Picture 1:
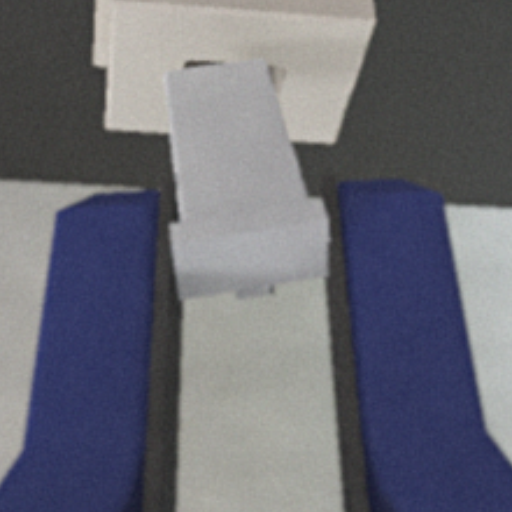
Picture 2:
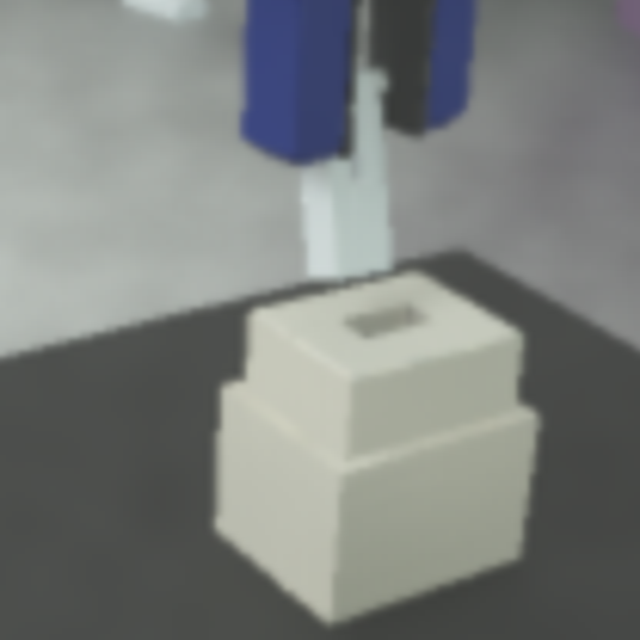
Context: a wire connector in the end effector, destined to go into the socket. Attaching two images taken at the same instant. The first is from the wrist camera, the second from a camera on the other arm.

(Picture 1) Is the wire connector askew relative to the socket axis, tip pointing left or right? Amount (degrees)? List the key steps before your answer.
Tip at [216, 84]
20 mm back along its center line: [248, 238]
If it were straight, that would be at [214, 300]
The difference has a component of 33.5 px right
At about 13.99 px/mm, that's 33.5 / 13.99 = 2.4 mm
Its back end leans asin(2.4 / 20) = 7° that way, so its tip points left
=> 7° left
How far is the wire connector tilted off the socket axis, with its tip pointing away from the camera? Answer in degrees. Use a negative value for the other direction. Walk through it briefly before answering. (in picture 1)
If it were straight, the wire connector would be seen about 52° from end-on
It's seen about 33° from end-on
Its back end leans 52 - 33 = 19° closer to the camera, so its tip points farther from the camera
=> 19
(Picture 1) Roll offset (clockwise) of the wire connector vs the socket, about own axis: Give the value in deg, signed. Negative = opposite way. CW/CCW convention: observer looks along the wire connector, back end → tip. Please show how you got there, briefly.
Across its tip, its midline runs from [165, 91] to [267, 77]
Matched to the socket, that would run from [165, 83] to [266, 85]
So it's rolled about 10° counterclockwise
=> -10
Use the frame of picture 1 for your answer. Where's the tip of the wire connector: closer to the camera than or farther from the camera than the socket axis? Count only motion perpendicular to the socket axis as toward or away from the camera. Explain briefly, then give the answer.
Picture 1: tip at [216, 84], socket at [232, 80]
Picture 2: tip at [351, 275], socket at [387, 320]
Let g be the gap along the axis, d the offset away from picture 1's camera, and s the offset to the right in picture 1
s ≈ -1.5 mm
In picture 1 it looks 0.4 mm out along the axis: 0.78 g + 0.62 d + 0.01 s = 0.4
In picture 2 it looks 4.6 mm out along the axis: 0.91 g - 0.29 d + 0.3 s = 4.6
Solving: g = 4.1 mm, d = -4.5 mm
=> closer
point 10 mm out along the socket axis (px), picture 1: [233, 170]
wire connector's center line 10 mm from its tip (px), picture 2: [344, 184]
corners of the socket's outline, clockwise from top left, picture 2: [337, 320], [407, 303], [436, 320], [365, 338]
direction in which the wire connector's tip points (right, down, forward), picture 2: [0.08, 0.94, 0.32]
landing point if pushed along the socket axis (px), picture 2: [348, 309]
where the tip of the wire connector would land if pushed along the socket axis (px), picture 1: [216, 48]
